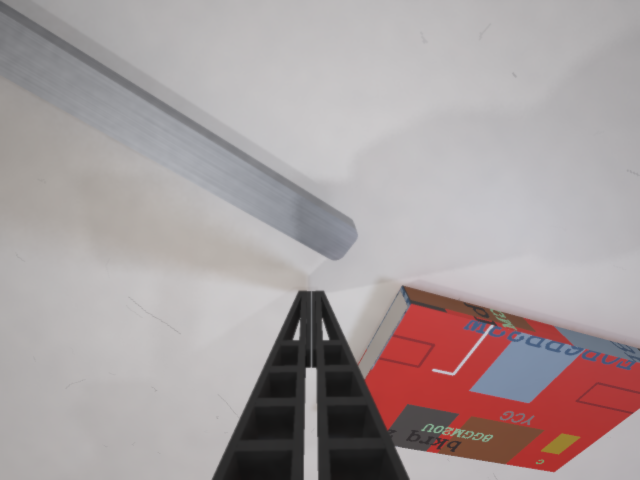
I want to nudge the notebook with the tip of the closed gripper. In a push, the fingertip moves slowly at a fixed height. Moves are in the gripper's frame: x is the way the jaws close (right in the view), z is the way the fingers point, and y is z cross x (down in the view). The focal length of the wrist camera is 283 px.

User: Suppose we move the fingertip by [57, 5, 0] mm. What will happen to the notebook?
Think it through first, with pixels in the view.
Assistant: The push goes from [311, 298] to [453, 309].
In the view, it goes mostly right.
The center of mass is at [491, 395].
The push's line passes above the center of mass.
Pushing right, above the center of mass, turns it clockwise.
Answer: It slides, and turns clockwise by about 10° (seen from above).
